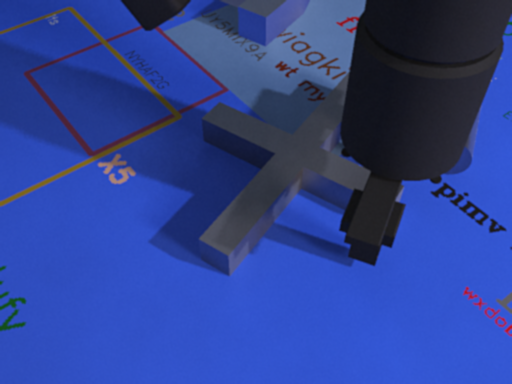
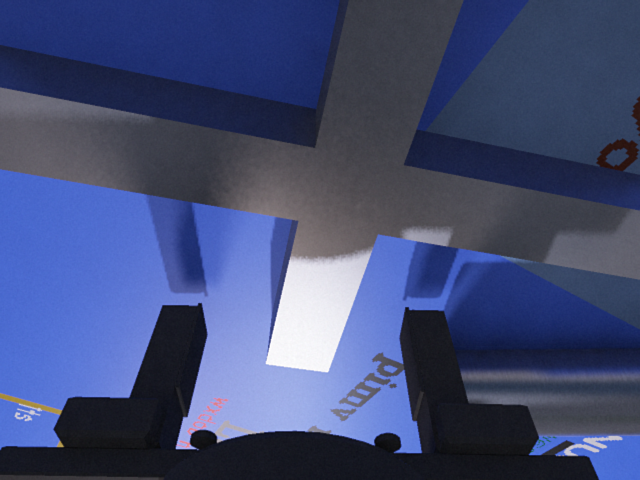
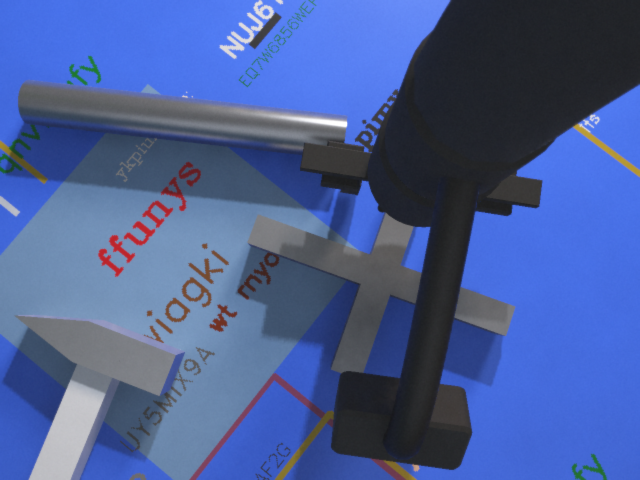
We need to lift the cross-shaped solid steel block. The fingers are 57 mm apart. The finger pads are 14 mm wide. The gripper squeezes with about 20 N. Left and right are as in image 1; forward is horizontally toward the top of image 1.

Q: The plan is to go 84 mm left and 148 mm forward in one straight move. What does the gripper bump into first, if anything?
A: The cross-shaped solid steel block
